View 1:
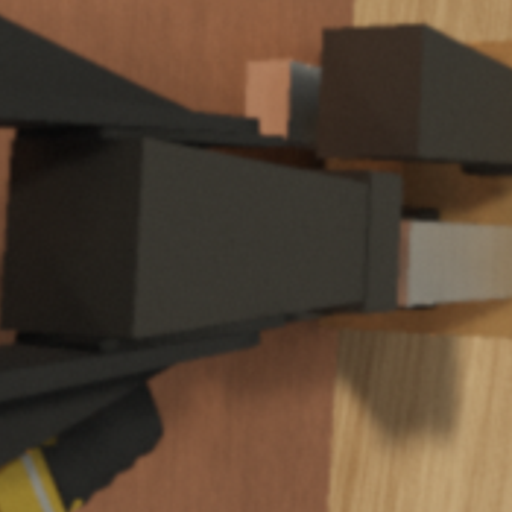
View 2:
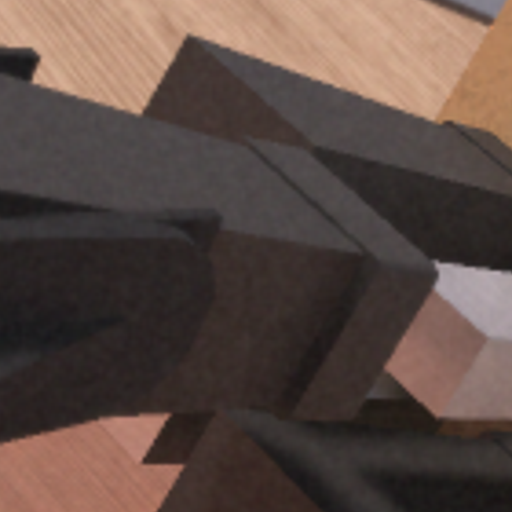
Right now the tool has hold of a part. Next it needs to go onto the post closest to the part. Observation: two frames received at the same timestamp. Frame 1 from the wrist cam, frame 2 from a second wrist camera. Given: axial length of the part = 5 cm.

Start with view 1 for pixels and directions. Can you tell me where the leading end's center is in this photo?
(355, 241)
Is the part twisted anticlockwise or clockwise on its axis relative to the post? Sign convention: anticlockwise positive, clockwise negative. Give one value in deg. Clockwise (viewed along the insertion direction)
0
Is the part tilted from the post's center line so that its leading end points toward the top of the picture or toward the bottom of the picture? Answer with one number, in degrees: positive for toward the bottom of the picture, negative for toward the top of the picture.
0
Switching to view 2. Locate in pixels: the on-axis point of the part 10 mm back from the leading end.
(243, 272)
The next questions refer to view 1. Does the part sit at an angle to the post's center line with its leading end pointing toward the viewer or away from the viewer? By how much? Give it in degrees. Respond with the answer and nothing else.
0 deg
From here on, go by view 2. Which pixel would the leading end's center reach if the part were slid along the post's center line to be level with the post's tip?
(409, 292)
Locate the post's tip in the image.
(416, 335)
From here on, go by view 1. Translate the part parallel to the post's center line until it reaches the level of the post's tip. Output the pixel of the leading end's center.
(399, 242)
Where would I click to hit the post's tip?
(385, 262)
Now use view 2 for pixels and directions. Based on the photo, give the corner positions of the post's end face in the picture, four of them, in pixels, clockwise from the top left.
(396, 255), (488, 337), (438, 419), (348, 333)
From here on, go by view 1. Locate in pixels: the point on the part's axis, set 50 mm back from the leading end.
(72, 235)
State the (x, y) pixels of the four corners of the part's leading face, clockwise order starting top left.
(315, 173), (403, 173), (398, 312), (309, 308)
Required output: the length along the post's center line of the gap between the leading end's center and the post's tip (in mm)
11.6 mm
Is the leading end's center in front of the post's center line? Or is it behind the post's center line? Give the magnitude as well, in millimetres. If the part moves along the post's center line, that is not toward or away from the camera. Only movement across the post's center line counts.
In front, 2.7 mm
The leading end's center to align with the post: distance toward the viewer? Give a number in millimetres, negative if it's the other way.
-2.7
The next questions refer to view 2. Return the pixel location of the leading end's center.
(324, 282)
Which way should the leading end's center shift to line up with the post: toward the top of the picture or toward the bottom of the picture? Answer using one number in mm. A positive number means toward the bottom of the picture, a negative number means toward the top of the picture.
+4.0
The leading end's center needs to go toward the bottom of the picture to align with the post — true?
Yes
